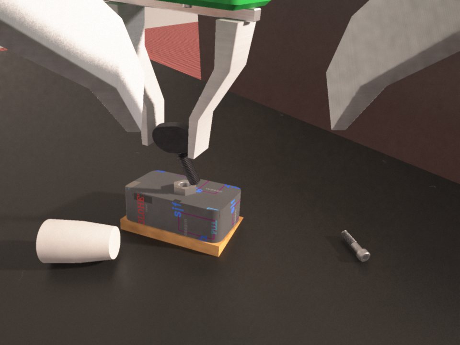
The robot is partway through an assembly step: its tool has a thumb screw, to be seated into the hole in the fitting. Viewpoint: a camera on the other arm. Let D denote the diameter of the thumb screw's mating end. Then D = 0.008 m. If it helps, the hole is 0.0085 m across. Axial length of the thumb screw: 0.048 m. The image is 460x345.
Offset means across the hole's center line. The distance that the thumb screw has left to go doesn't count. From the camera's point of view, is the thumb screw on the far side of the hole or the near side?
The near side

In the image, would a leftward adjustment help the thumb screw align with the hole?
Yes

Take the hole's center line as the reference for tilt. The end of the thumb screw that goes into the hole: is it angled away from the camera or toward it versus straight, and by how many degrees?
Away from the camera, 16°

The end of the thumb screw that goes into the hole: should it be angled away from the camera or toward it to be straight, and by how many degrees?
Toward the camera, 16°

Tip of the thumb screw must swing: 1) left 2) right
1

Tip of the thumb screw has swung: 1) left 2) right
2
